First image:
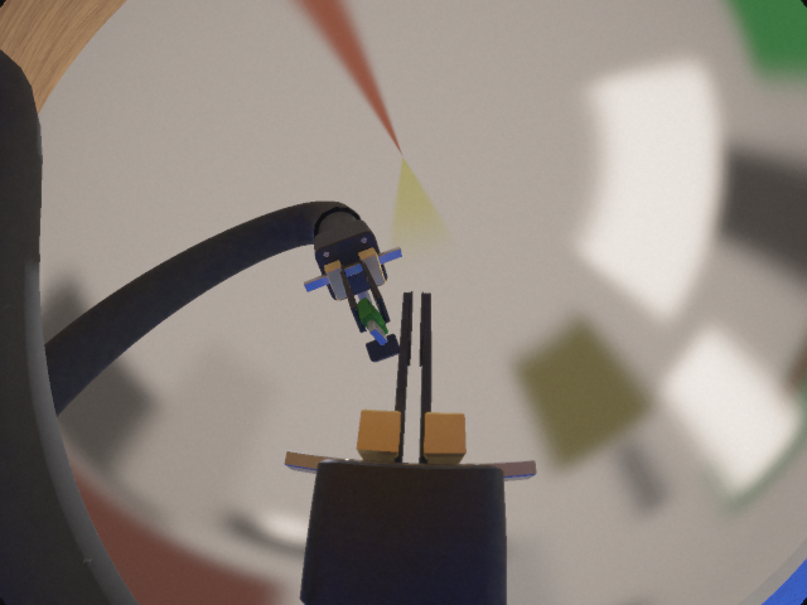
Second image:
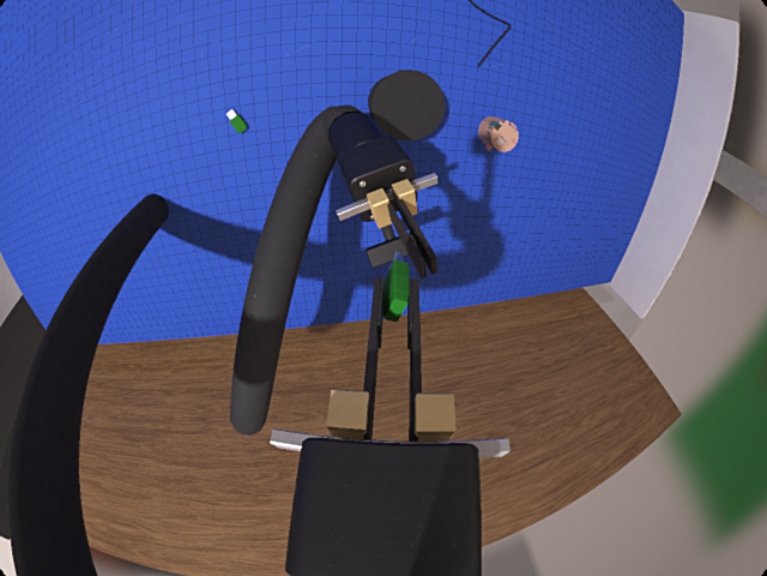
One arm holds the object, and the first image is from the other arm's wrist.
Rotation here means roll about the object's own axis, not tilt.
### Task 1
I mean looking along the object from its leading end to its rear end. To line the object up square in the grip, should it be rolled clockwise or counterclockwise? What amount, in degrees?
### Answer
Clockwise, 19°
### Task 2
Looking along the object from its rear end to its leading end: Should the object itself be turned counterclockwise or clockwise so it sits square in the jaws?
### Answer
Counterclockwise
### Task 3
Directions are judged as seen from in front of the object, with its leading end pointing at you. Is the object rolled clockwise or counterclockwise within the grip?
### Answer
Counterclockwise
